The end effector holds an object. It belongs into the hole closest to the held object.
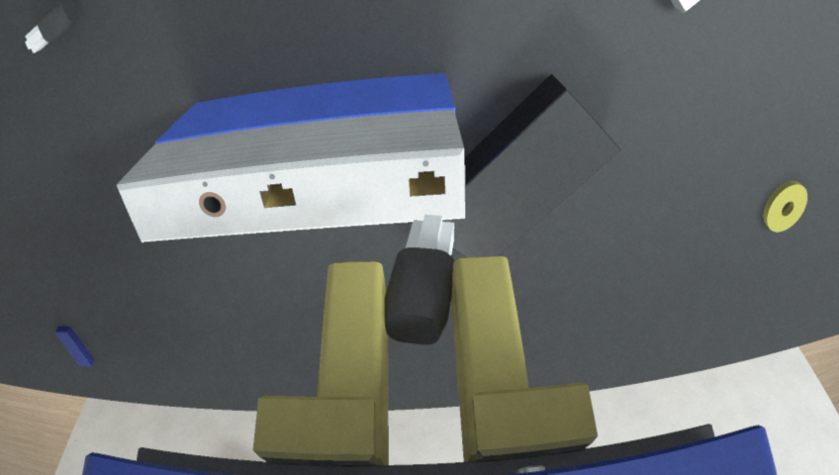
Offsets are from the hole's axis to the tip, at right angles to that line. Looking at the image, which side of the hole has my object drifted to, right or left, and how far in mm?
Right, 1.0 mm
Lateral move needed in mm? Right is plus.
-1.0 mm
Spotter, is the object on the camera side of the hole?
No
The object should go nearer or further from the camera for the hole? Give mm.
Nearer, 1.4 mm.
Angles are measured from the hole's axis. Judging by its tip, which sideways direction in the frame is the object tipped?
Right
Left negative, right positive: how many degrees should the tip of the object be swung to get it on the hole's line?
-11°
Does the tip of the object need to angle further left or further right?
Further left
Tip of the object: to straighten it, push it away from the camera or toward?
Away
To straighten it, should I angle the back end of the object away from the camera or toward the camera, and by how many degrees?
Toward the camera, 4 degrees
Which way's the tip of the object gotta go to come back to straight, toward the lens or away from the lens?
Away
